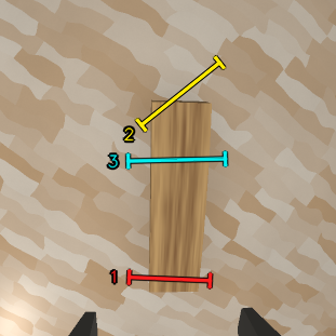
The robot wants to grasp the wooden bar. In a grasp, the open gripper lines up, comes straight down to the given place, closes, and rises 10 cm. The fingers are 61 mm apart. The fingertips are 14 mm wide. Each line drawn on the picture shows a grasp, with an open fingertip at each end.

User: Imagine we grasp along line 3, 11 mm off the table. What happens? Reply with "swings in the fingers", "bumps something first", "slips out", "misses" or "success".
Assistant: success
